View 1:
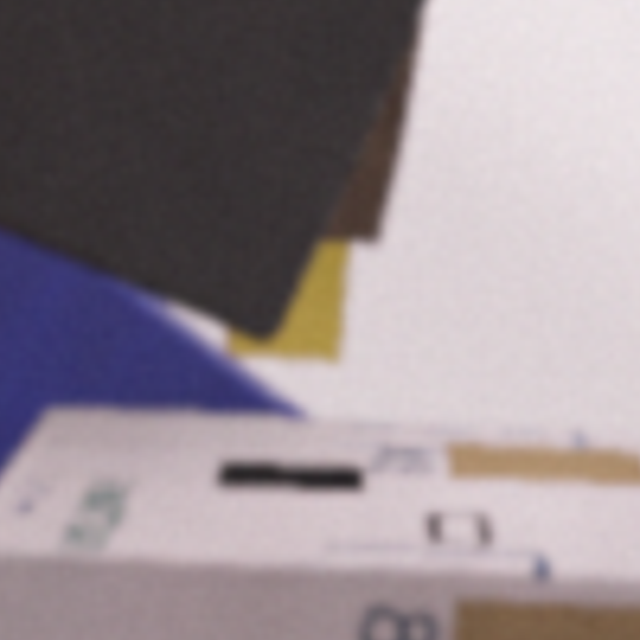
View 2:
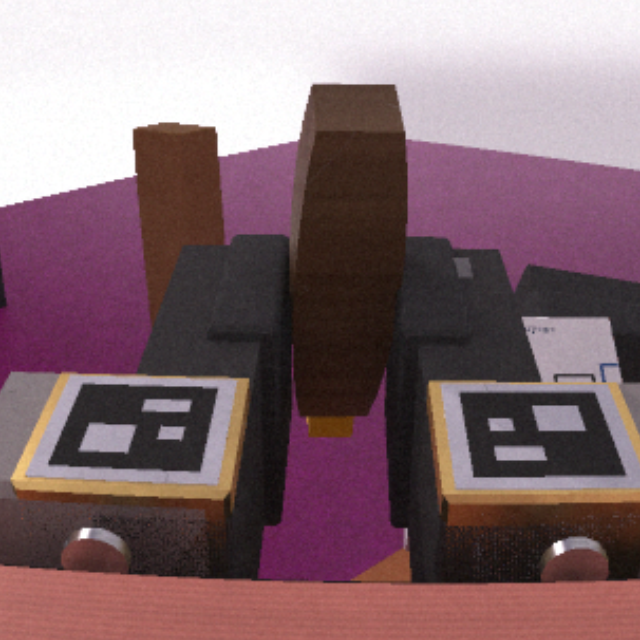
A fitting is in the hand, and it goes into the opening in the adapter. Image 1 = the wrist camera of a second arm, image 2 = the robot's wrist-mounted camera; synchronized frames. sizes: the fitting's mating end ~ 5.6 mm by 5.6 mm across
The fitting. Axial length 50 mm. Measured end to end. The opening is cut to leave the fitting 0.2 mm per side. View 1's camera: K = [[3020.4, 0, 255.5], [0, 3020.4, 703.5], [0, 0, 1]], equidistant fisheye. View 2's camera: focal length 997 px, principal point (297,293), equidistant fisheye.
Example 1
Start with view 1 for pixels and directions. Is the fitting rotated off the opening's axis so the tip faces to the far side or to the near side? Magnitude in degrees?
3.1° to the far side

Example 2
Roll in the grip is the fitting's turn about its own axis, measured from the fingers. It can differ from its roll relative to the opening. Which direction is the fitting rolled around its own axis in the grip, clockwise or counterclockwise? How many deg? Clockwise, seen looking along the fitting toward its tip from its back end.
4.6° counterclockwise

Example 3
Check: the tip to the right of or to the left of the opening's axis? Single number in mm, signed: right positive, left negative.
-0.6

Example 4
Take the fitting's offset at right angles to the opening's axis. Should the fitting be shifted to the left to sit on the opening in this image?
No

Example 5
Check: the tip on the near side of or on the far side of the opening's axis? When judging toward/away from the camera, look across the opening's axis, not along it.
far side

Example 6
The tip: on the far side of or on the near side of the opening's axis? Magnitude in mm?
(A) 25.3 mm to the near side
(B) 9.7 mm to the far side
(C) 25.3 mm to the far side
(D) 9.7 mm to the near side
C
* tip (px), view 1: (281,349)
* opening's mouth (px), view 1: (290,476)
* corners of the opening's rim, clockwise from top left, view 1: (221,460), (365,466), (364,493), (212,487)
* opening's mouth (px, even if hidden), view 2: (517,420)
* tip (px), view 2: (328,420)
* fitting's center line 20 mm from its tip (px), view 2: (338,316)
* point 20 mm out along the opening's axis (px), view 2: (542,324)
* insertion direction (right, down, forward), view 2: [0.02, 0.67, 0.75]
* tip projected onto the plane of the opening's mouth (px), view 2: (328,427)
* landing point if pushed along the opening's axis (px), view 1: (280,378)
